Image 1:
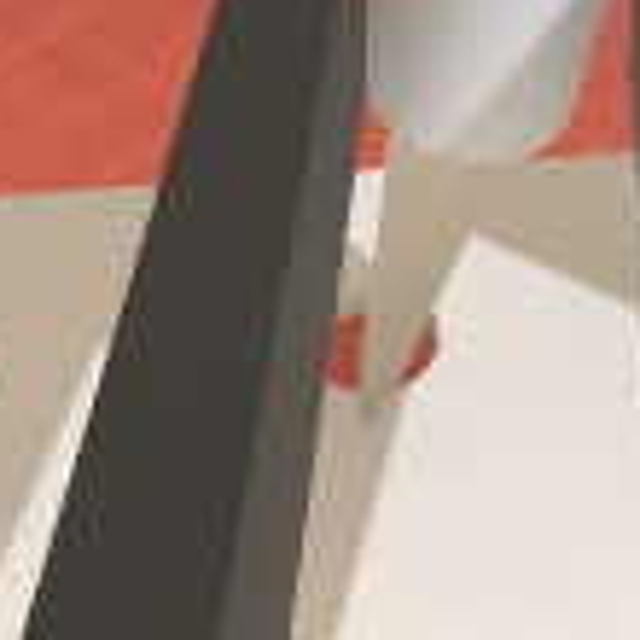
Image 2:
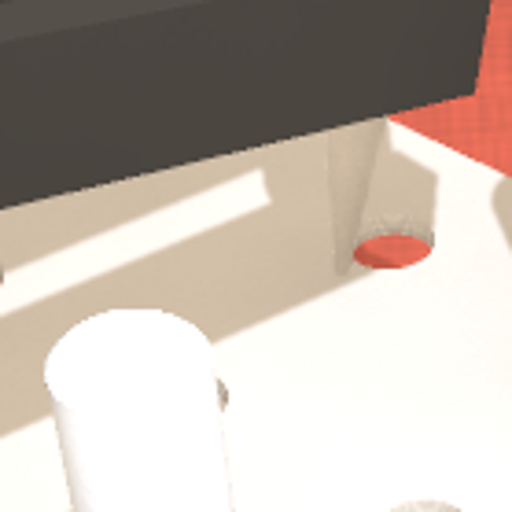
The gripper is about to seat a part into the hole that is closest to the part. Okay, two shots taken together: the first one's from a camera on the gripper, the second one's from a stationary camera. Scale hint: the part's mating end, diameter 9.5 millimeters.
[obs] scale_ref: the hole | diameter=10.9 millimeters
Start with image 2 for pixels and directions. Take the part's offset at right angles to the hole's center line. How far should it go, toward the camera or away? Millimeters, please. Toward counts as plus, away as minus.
-5 mm
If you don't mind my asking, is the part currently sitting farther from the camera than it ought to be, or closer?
closer
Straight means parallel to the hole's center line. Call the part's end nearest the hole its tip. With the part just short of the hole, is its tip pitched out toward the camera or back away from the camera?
Back away from the camera
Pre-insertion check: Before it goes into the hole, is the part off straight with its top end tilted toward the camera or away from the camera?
Its top end is tilted 10° toward the camera.
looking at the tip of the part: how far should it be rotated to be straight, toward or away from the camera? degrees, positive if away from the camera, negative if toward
-10°
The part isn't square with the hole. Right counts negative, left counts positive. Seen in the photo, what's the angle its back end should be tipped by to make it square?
8°
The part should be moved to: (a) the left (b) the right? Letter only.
b
